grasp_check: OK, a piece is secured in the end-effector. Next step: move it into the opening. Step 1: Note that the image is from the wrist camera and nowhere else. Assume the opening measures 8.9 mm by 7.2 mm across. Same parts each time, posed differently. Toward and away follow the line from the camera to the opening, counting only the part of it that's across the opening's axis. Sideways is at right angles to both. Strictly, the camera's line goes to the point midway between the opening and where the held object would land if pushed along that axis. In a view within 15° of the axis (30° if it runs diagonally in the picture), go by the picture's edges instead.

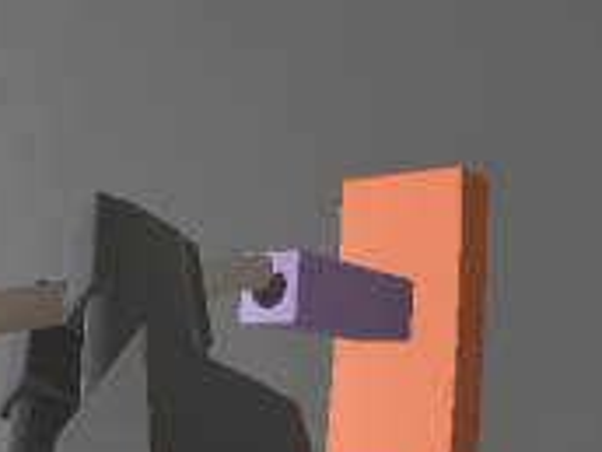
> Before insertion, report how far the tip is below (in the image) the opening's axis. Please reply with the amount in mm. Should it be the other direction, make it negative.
-3.1

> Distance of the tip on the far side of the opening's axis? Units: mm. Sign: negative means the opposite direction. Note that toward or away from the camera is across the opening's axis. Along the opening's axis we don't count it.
-4.0

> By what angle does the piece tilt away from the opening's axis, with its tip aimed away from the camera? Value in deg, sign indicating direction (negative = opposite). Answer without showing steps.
3

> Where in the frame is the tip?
(258, 268)

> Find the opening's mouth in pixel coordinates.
(268, 286)

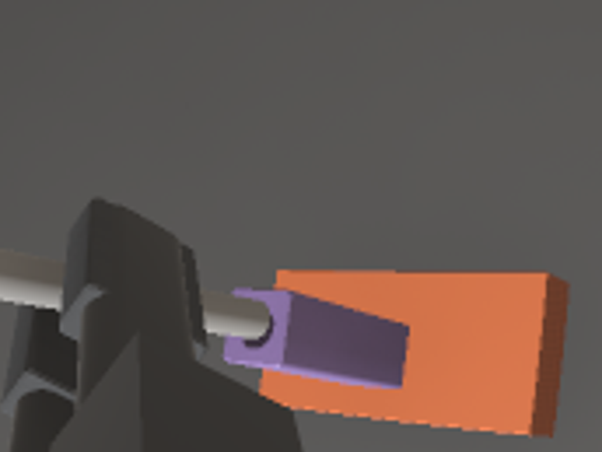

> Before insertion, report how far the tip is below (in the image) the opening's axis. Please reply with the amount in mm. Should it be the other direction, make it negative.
-1.3

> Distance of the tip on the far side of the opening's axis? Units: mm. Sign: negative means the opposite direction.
-0.8

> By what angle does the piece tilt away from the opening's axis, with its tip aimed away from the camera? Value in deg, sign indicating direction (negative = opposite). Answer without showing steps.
1

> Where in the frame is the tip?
(255, 319)

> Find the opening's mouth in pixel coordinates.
(255, 326)

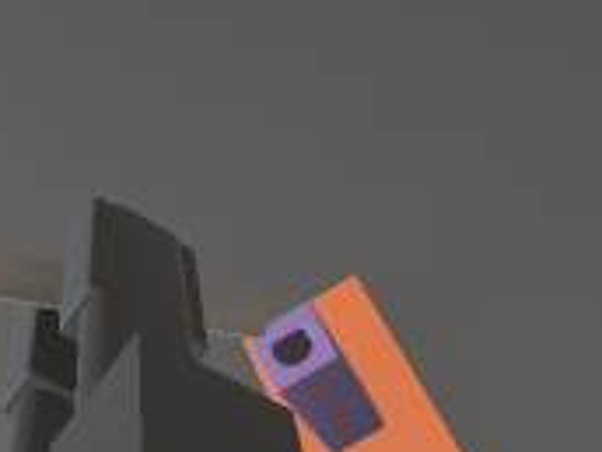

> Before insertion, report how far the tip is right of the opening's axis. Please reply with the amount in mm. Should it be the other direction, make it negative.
-3.7

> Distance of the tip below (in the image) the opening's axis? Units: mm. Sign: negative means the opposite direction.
-1.2

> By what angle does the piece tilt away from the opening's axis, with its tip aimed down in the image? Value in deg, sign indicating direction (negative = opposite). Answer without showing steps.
-12

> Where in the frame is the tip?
(255, 319)

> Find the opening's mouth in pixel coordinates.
(292, 345)

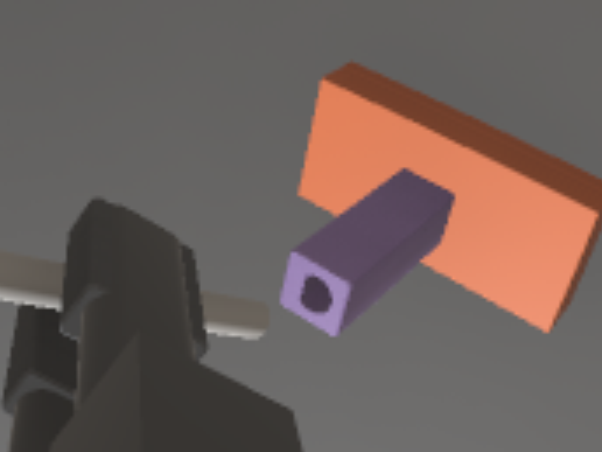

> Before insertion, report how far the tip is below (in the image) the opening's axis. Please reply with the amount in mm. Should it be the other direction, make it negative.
-3.2

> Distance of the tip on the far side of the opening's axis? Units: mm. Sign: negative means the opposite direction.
1.7

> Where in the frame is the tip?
(255, 319)

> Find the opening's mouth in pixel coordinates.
(313, 294)

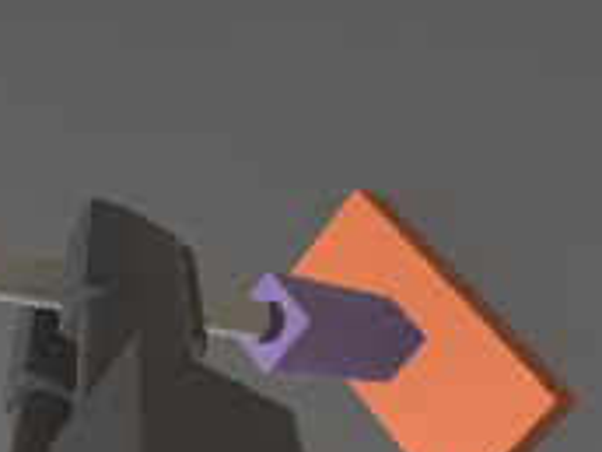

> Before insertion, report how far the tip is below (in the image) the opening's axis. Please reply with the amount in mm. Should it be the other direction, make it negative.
0.0

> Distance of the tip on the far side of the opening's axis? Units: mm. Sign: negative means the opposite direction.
0.0

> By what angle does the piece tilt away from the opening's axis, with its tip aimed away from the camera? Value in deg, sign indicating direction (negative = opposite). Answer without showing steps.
0

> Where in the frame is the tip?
(255, 319)

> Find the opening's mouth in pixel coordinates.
(267, 321)

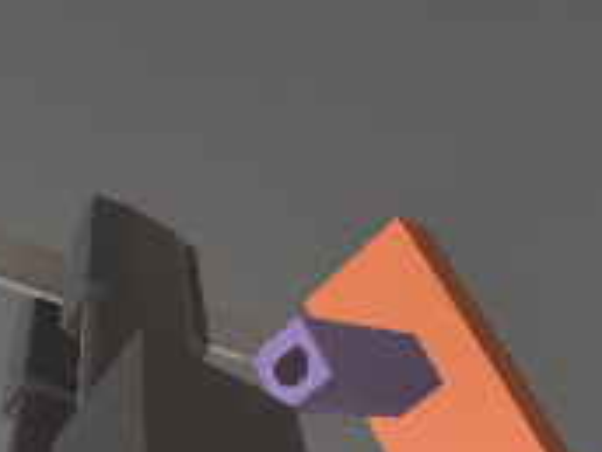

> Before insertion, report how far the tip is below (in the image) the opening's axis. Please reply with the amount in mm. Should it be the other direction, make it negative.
-3.8

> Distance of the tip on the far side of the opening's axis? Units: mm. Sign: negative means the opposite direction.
3.2

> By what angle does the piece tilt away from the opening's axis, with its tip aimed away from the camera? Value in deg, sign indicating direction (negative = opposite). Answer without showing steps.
1

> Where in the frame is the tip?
(248, 340)

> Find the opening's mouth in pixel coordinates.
(290, 364)

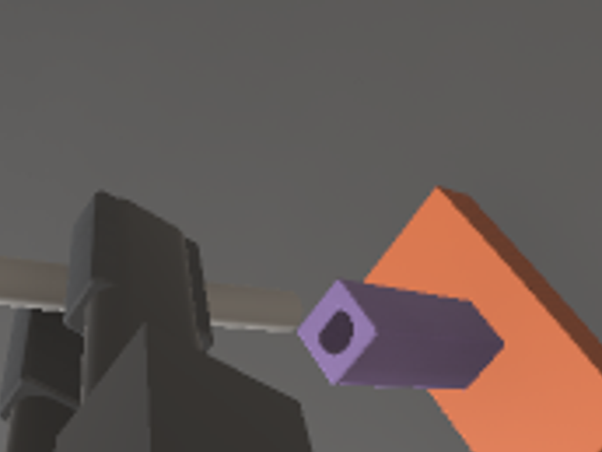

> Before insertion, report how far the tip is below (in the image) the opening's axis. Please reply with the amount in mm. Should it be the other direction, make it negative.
-2.7

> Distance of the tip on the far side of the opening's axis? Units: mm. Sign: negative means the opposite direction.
3.1

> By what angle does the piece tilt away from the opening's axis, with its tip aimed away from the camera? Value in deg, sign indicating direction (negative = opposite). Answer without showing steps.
-8

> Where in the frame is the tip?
(290, 311)

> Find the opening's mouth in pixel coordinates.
(335, 331)

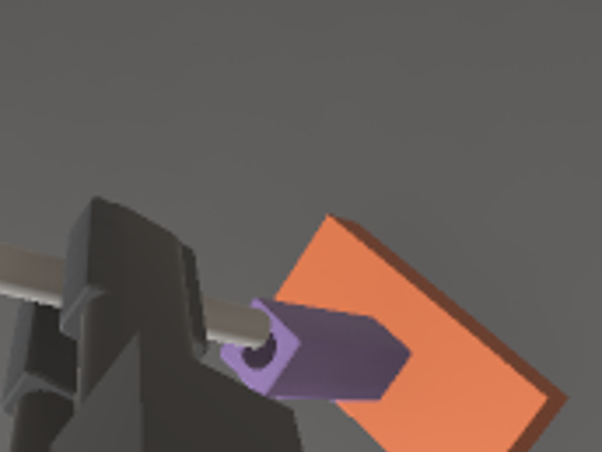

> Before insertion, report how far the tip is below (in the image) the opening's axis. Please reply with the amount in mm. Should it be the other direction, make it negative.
-3.6

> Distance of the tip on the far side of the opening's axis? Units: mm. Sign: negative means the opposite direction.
-3.1

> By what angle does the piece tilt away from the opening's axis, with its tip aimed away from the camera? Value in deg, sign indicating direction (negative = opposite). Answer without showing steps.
-3

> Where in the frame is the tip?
(256, 328)

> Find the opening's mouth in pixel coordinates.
(258, 347)
